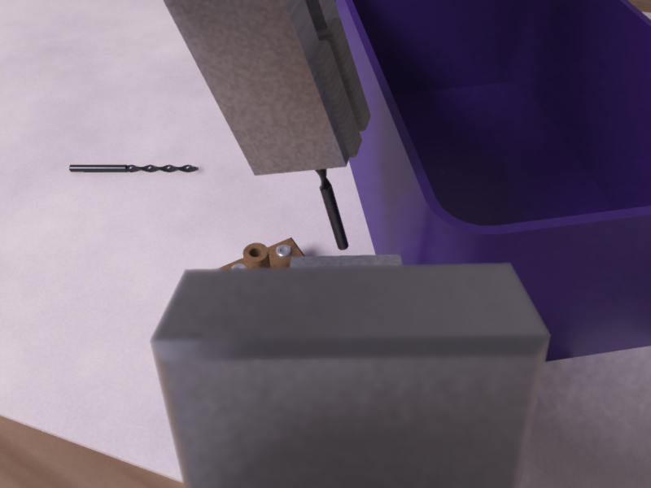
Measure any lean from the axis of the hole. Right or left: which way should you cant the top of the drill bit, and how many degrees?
Right, 11 degrees
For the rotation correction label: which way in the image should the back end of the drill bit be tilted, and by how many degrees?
Right, 11°
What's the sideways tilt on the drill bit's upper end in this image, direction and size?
Left, 11°
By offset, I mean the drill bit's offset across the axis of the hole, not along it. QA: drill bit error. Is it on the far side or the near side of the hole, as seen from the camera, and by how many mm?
Near side, 4.5 mm
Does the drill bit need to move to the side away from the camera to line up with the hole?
Yes
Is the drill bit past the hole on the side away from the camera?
No
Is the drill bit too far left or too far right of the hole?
right
